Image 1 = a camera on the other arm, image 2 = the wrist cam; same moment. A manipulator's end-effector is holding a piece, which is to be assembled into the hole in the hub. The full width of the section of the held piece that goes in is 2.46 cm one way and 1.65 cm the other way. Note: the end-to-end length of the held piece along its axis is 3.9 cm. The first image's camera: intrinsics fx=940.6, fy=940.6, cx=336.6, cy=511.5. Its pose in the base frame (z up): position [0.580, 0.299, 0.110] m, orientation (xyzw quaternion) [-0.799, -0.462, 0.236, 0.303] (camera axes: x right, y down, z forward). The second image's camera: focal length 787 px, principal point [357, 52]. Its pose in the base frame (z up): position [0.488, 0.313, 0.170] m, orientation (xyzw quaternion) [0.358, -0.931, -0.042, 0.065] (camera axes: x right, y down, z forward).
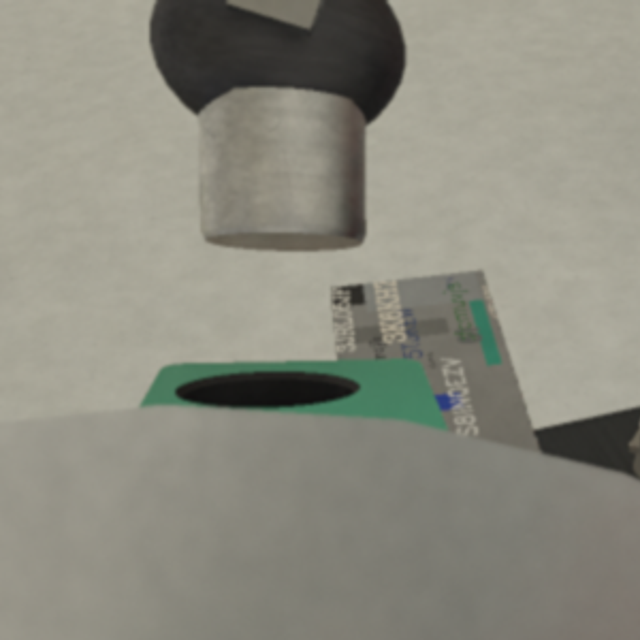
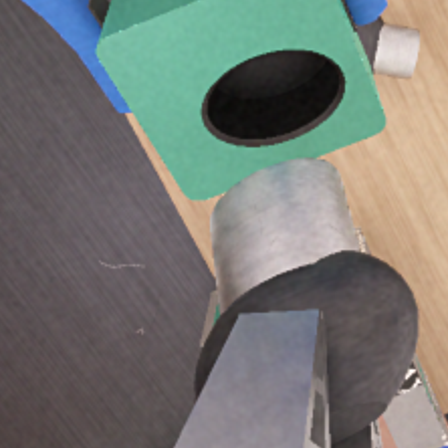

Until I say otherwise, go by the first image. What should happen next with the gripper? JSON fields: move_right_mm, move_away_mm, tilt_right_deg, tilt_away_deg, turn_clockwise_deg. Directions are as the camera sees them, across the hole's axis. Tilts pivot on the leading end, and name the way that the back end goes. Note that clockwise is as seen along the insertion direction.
{"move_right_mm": -3.4, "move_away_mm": -5.1, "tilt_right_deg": -1, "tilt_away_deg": -17, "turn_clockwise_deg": 16}
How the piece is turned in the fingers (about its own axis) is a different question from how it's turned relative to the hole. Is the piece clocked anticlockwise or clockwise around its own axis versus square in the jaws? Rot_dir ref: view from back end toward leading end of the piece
Anticlockwise
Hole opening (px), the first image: [267, 388]
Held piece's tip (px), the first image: [285, 242]
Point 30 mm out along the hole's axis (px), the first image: [257, 176]
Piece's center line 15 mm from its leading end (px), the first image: [283, 135]
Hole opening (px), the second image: [273, 99]
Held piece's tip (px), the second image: [273, 196]
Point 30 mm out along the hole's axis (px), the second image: [282, 203]
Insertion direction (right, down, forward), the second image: [-0.14, -0.48, 0.87]
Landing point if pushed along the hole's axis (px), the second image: [268, 127]
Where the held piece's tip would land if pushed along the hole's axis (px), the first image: [289, 378]
